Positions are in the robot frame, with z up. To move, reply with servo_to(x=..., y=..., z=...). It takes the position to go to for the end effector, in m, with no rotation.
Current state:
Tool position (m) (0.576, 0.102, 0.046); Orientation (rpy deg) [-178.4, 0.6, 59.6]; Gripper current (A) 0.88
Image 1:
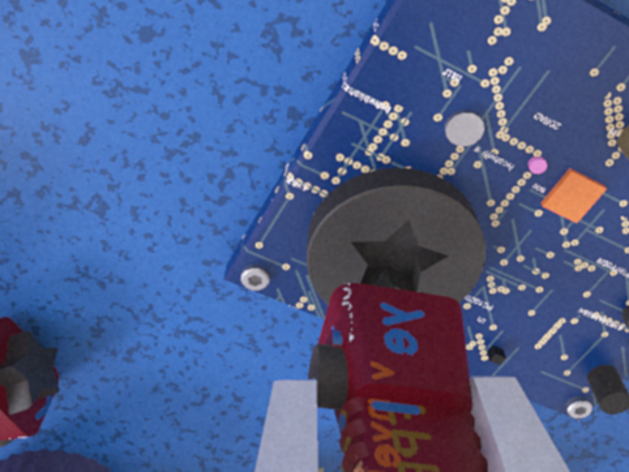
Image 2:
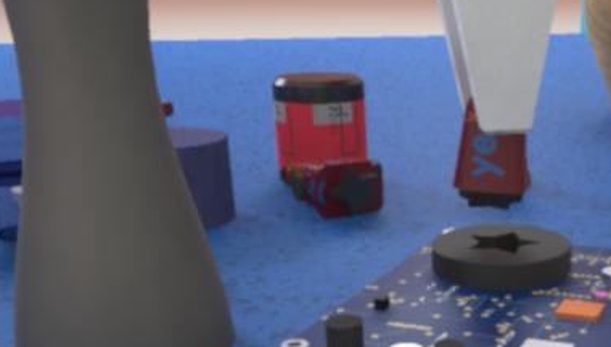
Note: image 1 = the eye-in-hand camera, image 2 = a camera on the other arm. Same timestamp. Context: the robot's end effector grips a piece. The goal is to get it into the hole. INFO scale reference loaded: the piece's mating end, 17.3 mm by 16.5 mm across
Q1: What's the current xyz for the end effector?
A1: (0.576, 0.102, 0.046)
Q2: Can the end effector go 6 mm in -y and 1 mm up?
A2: servo_to(x=0.576, y=0.096, z=0.047)
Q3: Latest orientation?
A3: [-178.4, 0.6, 59.6]
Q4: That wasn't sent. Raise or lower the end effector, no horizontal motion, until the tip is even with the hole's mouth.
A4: servo_to(x=0.576, y=0.102, z=0.036)
